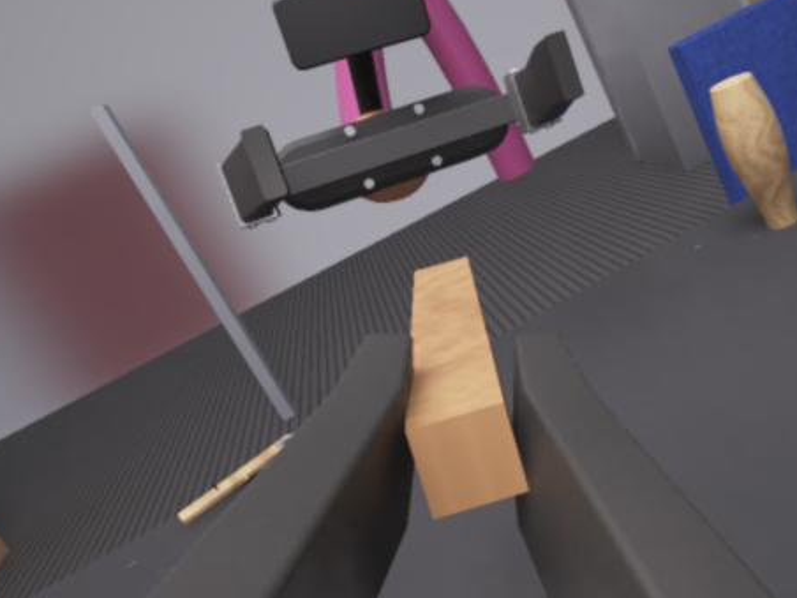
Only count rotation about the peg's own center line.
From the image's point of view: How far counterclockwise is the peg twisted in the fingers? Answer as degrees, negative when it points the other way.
16
